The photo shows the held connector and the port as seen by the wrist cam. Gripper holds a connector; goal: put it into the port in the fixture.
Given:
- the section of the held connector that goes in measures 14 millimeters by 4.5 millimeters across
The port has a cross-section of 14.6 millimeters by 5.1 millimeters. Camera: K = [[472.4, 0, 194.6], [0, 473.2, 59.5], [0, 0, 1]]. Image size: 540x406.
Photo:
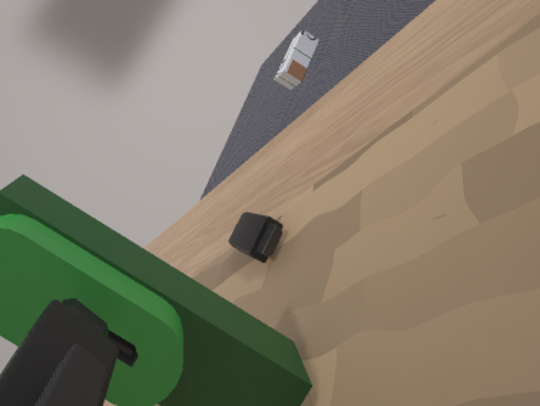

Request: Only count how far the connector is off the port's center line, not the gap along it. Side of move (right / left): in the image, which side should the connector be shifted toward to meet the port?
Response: Right
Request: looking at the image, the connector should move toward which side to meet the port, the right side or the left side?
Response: the right side
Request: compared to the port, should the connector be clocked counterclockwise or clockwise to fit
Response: counterclockwise
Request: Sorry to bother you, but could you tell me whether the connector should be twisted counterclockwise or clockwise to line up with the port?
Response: Counterclockwise
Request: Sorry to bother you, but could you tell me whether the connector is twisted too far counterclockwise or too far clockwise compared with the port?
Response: Clockwise
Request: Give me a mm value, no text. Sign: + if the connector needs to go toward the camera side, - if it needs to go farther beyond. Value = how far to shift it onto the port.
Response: -7
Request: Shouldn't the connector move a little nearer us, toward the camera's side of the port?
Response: No
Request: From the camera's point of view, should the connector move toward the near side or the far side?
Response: Toward the far side.
